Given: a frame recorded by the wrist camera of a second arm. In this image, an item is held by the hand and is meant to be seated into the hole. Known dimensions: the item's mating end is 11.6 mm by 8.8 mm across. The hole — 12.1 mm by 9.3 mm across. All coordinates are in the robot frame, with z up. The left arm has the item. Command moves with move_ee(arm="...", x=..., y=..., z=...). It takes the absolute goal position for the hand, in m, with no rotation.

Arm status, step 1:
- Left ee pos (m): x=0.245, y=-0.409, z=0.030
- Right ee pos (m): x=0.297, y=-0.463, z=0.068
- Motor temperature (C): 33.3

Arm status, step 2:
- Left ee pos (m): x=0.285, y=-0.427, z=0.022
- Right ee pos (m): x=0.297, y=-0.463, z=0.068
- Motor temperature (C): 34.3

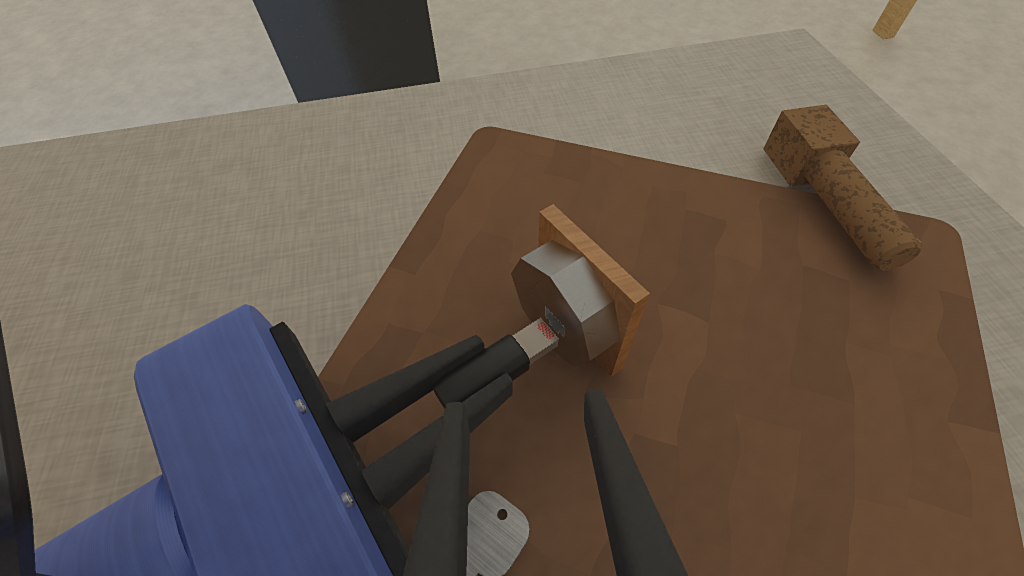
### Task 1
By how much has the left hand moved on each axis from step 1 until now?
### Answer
x=0.040, y=-0.018, z=-0.008
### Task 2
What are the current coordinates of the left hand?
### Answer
x=0.285, y=-0.427, z=0.022
